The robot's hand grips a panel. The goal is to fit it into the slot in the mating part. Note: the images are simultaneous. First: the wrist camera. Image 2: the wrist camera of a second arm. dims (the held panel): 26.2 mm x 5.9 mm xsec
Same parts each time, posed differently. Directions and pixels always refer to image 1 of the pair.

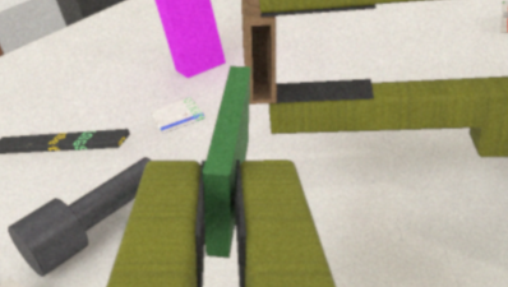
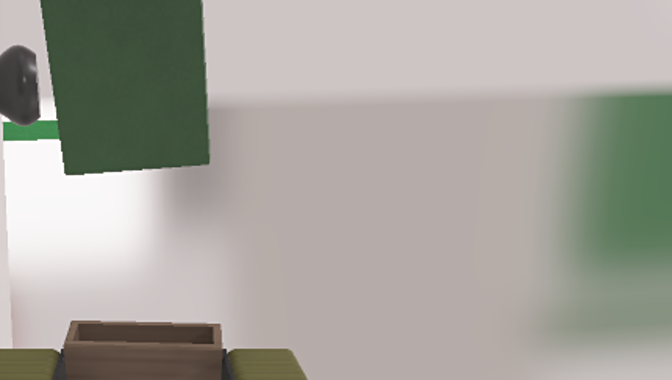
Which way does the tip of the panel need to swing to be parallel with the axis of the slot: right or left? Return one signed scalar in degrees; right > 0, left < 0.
-8
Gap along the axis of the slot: 30 mm

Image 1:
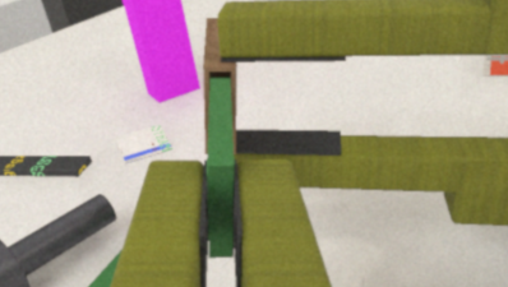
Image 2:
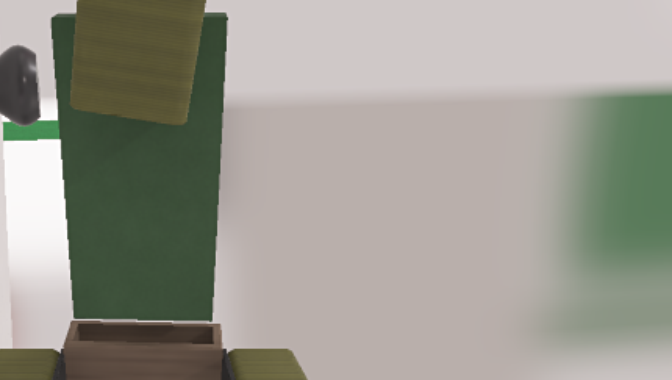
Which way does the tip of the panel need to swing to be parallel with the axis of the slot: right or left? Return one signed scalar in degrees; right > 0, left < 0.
0
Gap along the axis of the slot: 4 mm

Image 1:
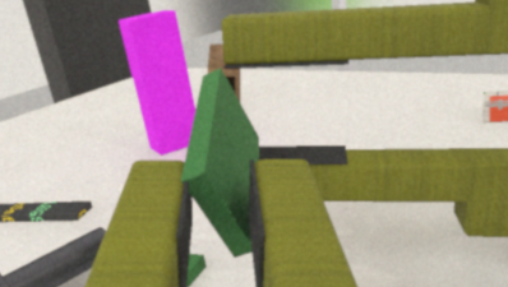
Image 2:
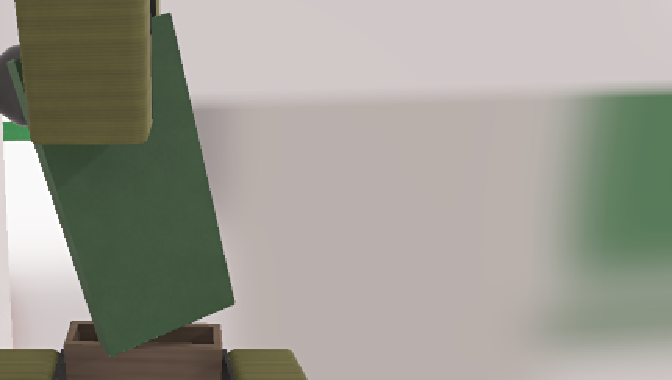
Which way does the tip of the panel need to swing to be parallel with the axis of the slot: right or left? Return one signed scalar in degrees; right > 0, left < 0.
-5
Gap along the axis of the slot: 3 mm

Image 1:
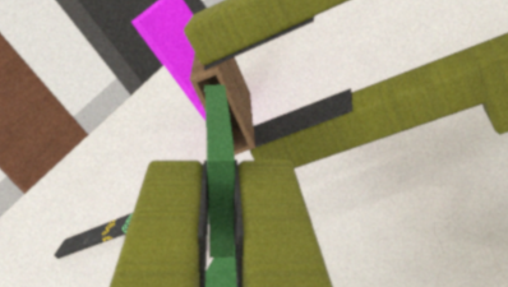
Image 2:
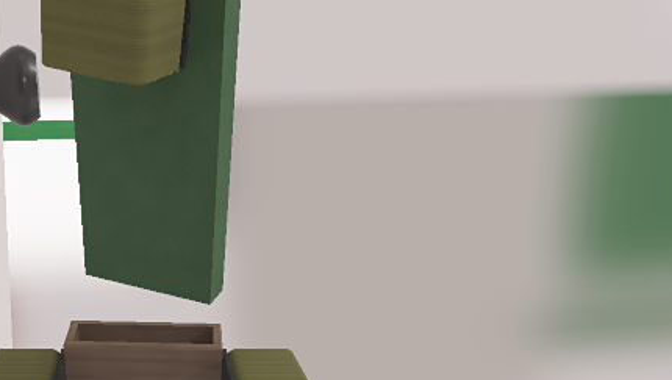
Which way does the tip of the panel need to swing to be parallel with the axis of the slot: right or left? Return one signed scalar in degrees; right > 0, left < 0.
3
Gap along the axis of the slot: 10 mm

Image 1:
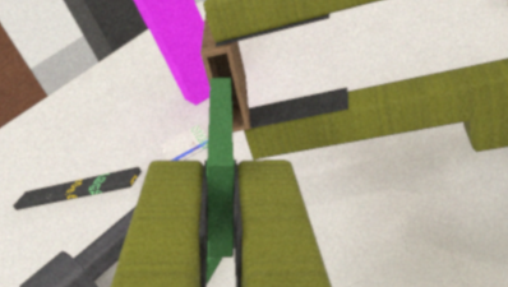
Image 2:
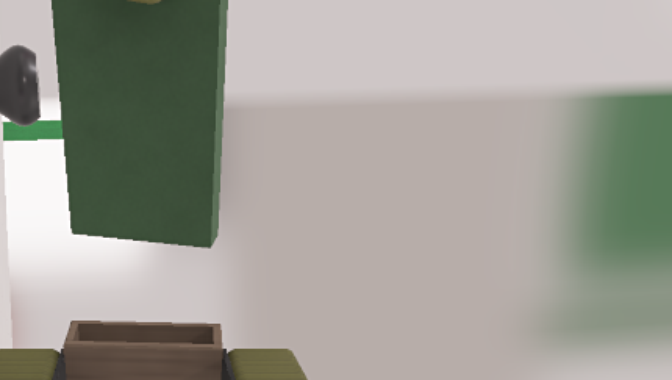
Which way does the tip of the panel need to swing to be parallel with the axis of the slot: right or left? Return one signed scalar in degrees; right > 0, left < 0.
1
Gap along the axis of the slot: 19 mm

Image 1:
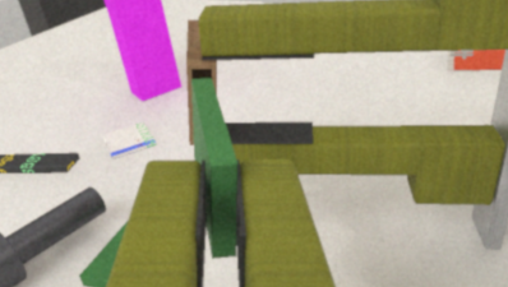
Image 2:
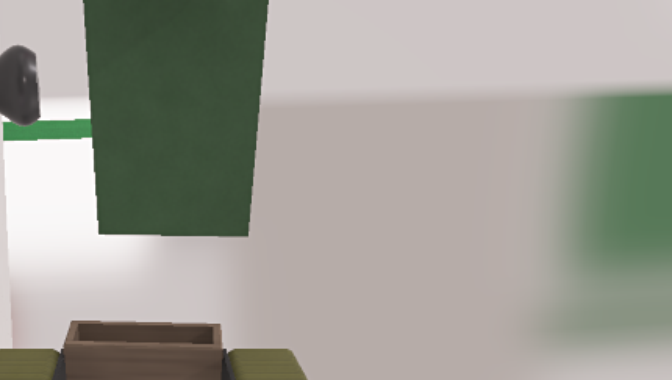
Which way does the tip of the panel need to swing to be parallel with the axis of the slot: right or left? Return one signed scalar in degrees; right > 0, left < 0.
5
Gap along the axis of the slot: 21 mm
